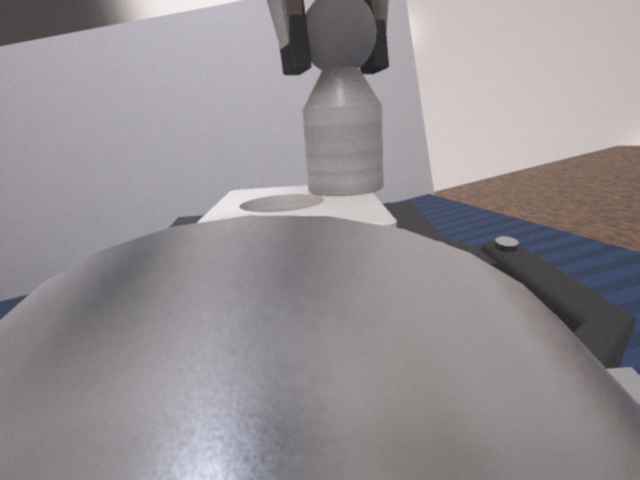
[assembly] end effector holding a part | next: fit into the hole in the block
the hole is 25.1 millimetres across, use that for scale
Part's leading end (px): (345, 188)
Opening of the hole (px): (281, 202)
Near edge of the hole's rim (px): (278, 211)
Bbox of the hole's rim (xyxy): [239, 194, 323, 212]
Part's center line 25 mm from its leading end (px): (342, 109)
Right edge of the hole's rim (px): (324, 199)
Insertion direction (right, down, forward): [0.06, 0.95, 0.29]
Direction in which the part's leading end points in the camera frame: [0.06, 0.95, 0.29]
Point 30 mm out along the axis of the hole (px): (271, 95)
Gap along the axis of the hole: 0.2 mm
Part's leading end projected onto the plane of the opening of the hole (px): (345, 189)
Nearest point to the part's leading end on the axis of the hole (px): (281, 201)

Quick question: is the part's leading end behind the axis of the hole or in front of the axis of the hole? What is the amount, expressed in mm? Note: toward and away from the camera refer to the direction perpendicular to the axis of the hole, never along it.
Behind, 14.7 mm

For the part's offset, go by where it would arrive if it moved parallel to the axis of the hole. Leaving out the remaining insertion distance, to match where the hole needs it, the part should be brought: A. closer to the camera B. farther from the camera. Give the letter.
A

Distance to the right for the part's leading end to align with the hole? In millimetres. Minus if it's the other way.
-20.2

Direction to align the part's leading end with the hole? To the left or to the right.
Left
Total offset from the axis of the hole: 25.0 mm
